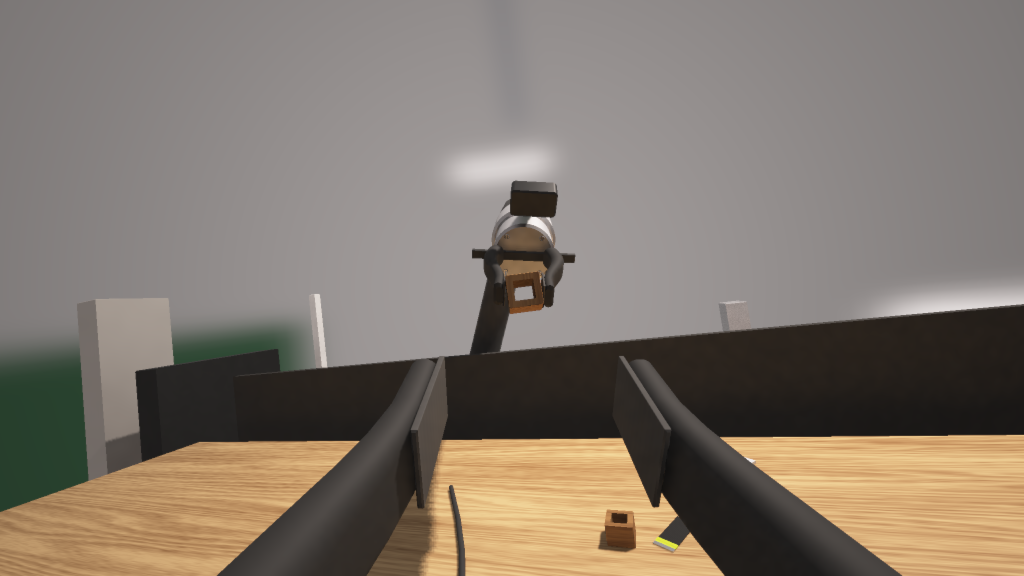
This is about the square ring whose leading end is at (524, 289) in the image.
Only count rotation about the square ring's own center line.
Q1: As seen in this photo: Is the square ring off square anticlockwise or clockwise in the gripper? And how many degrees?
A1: anticlockwise, 11 deg
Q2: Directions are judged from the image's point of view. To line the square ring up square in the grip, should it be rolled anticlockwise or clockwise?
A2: clockwise
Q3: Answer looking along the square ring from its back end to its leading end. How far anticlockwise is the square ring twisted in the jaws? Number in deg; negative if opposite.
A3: -11
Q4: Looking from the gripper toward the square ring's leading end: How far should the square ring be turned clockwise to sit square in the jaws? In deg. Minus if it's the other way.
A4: -11
